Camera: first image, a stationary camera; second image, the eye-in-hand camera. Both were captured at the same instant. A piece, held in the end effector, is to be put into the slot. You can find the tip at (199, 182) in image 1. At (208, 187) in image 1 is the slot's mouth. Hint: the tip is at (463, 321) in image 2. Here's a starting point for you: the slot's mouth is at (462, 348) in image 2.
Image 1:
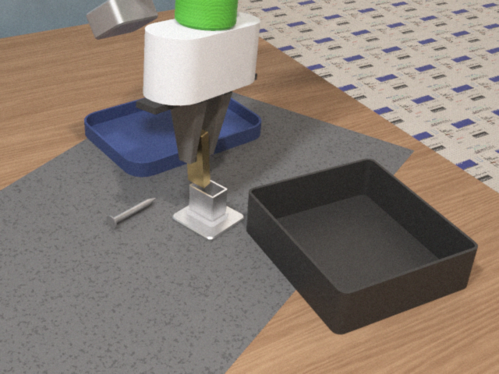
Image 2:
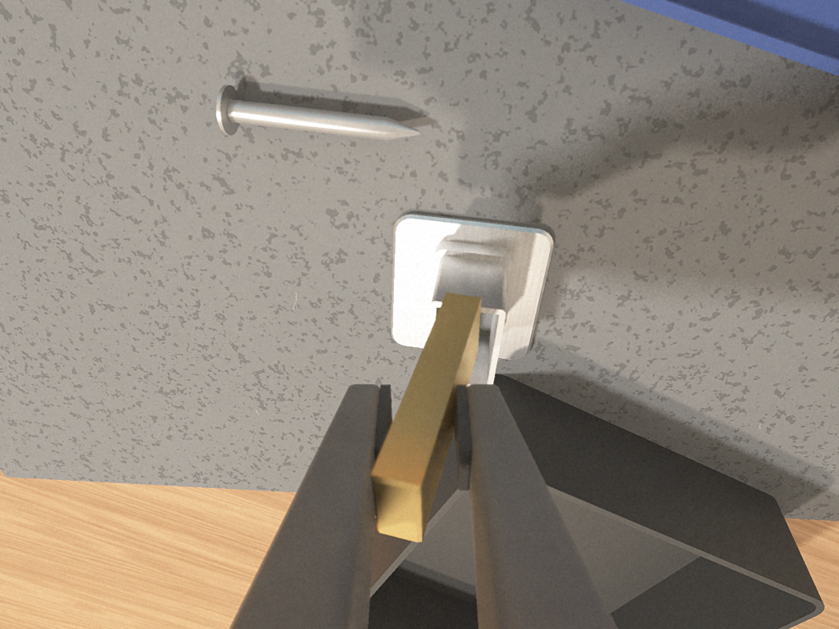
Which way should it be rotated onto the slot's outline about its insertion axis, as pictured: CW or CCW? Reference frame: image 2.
CW

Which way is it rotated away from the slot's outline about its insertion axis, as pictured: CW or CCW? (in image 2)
CCW

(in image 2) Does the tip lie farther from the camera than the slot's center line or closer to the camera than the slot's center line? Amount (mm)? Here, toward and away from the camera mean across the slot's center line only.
10.1 mm closer

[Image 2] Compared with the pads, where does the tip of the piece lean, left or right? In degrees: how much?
15.3° right

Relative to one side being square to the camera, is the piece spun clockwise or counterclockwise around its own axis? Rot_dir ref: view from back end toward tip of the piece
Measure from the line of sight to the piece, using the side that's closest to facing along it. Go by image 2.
Counterclockwise

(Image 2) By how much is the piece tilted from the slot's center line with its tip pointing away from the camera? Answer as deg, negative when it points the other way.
-3.1

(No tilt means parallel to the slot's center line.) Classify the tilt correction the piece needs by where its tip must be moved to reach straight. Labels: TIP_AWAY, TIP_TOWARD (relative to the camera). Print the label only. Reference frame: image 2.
TIP_AWAY

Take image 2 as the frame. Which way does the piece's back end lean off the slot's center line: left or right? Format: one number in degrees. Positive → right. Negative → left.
-7.7
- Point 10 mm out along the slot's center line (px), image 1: (208, 177)
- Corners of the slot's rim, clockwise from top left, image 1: (191, 185), (204, 177), (225, 189), (212, 196)
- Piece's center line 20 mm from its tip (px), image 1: (198, 164)
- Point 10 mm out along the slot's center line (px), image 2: (459, 372)
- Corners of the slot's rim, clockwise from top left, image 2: (436, 306), (499, 314), (486, 386), (429, 379)
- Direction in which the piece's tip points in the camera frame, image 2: [0.26, -0.60, 0.75]
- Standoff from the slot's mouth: 1.1 mm
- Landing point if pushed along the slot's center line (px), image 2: (463, 318)
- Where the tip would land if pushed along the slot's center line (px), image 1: (199, 183)

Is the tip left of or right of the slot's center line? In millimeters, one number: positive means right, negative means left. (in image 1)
-8.0
